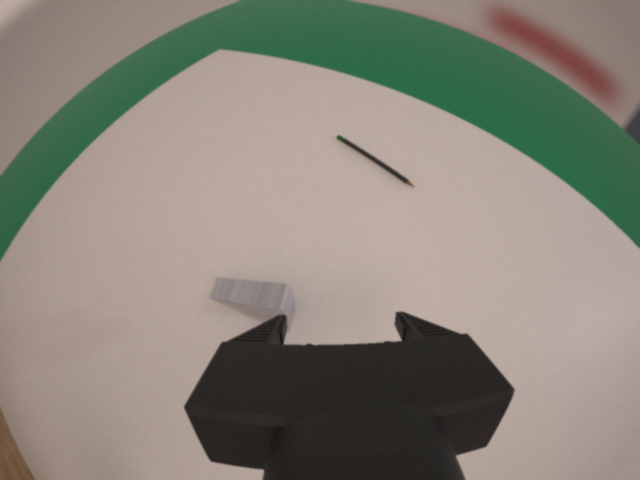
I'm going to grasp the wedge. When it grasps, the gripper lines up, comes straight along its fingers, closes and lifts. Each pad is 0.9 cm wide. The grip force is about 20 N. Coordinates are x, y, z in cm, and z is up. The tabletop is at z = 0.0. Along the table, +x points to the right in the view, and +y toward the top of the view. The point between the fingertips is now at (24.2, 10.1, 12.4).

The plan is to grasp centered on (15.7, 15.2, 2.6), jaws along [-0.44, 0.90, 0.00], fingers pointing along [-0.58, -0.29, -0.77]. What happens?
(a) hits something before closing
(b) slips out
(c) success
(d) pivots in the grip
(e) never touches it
a
